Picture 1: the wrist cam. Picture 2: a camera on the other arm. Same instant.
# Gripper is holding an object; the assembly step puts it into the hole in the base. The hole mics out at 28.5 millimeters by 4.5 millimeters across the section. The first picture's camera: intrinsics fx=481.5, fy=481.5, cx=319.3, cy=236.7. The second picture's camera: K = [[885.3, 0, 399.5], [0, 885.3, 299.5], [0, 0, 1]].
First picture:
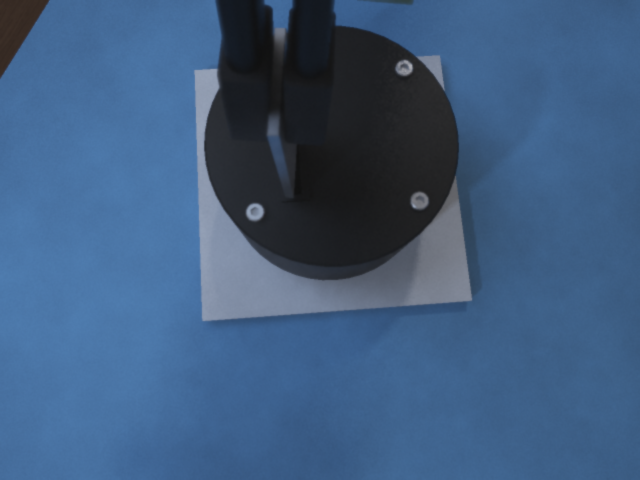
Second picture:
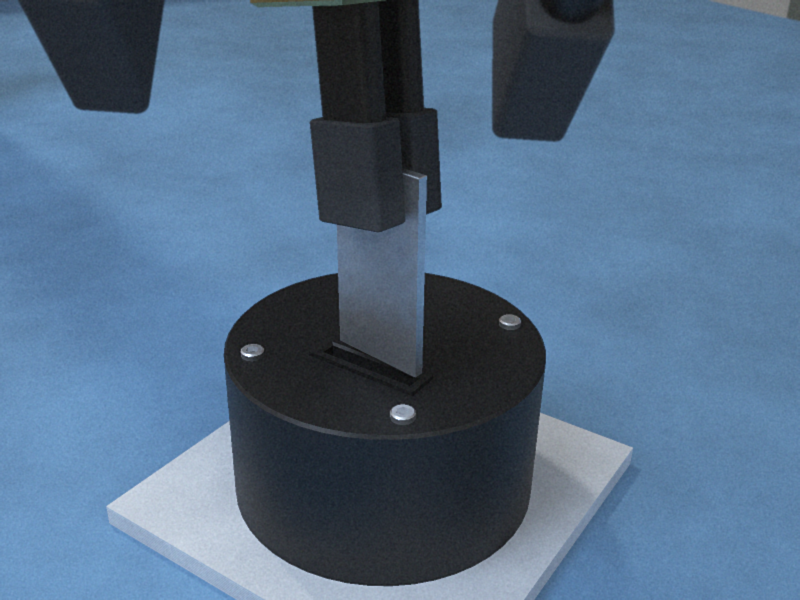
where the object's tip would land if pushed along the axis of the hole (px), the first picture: (292, 163)
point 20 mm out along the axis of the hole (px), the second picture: (370, 297)
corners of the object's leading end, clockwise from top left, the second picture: (340, 341), (347, 337), (422, 373), (415, 378)
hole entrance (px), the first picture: (292, 153)
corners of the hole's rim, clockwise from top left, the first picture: (283, 115), (296, 114), (301, 192), (288, 193)
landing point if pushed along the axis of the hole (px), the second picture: (379, 367)
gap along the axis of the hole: 3.3 mm
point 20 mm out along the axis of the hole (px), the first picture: (289, 130)
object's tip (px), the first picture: (291, 159)

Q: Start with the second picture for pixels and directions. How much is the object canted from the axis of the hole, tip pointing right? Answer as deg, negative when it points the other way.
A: 1

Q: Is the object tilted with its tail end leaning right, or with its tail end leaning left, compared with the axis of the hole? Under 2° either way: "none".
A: none

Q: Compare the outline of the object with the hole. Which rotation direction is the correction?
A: Counterclockwise
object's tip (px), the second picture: (379, 356)

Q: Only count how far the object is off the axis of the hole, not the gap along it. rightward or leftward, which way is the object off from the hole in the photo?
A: rightward

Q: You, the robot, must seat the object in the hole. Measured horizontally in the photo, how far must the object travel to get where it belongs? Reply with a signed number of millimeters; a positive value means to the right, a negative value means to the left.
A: -2.7 mm
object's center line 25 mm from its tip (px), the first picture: (286, 130)

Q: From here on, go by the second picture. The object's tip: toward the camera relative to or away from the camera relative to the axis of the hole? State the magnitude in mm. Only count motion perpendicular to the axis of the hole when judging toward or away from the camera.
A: 2.2 mm toward

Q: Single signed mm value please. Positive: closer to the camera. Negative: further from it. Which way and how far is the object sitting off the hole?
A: 2.2
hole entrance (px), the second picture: (369, 363)
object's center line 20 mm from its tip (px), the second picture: (379, 290)
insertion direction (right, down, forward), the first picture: [-0.01, 0.18, 0.98]
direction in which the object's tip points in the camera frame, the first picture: [0.01, 0.18, 0.98]
